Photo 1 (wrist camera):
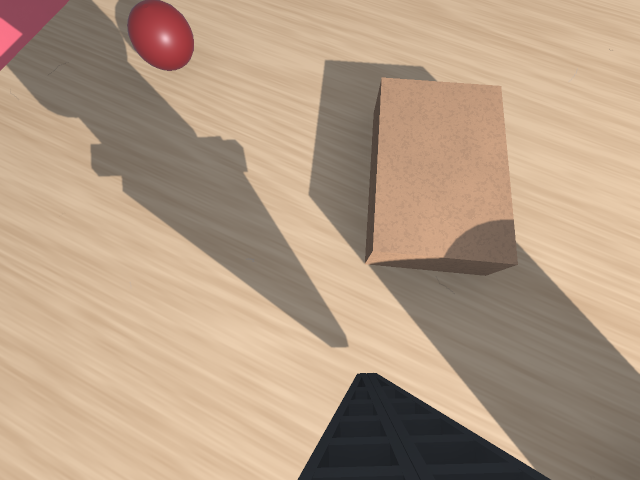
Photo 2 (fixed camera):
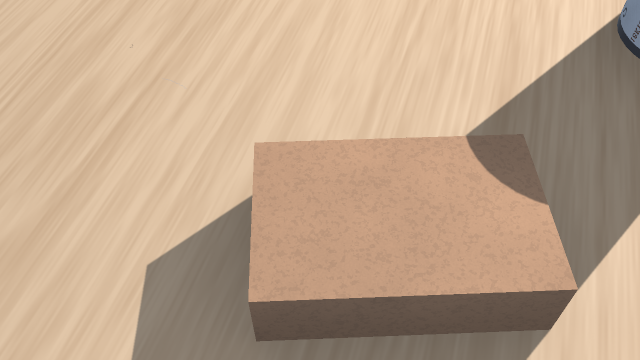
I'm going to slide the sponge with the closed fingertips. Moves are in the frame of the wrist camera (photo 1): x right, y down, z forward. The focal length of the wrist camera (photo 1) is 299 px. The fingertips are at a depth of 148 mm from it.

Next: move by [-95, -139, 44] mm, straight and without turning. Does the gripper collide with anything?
No
